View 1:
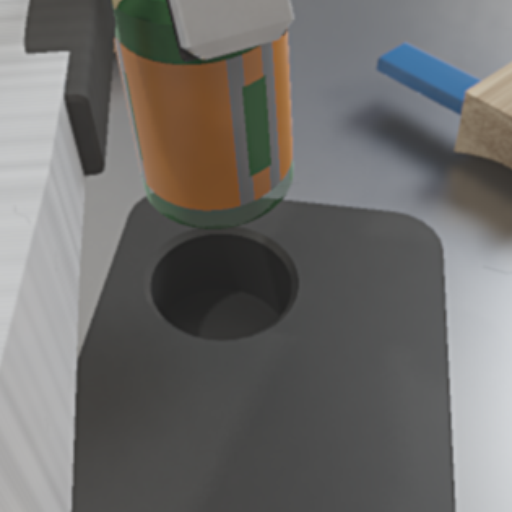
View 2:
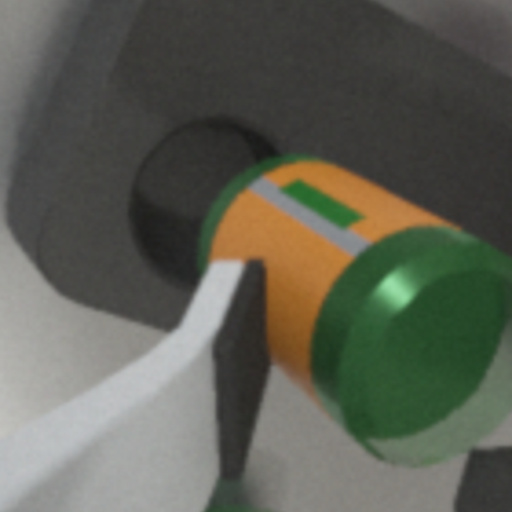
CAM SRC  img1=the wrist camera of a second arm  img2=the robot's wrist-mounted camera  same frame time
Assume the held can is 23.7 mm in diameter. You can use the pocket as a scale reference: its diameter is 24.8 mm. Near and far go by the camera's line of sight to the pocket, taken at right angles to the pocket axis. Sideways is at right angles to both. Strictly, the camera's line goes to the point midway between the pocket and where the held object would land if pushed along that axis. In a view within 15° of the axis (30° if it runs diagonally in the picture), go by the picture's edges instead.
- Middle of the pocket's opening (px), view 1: (221, 279)
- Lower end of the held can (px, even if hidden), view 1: (218, 181)
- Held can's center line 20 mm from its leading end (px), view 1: (207, 83)
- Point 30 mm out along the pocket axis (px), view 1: (220, 144)
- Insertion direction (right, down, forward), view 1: [0.02, 0.80, 0.60]
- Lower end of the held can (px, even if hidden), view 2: (280, 241)
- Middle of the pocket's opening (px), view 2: (219, 207)
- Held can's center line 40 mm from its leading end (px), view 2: (452, 362)
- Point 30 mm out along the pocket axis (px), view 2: (301, 251)
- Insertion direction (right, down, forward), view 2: [-0.48, -0.18, 0.86]
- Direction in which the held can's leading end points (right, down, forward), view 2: [-0.51, -0.27, 0.81]
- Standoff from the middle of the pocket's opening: 22.7 mm
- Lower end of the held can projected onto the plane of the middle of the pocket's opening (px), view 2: (221, 209)
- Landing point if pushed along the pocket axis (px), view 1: (219, 280)
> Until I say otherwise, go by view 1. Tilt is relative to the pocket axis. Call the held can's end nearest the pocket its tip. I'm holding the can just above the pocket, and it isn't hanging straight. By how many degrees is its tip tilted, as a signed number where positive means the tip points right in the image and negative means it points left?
5°
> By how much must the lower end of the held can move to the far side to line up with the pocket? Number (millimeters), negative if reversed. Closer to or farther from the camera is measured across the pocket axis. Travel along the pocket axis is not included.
+0.3
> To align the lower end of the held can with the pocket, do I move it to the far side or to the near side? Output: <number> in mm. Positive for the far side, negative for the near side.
+0.3
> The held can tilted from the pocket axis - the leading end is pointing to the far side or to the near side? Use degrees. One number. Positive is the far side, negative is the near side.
+4
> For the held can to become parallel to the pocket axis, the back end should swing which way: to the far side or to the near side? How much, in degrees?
Far side, 4°
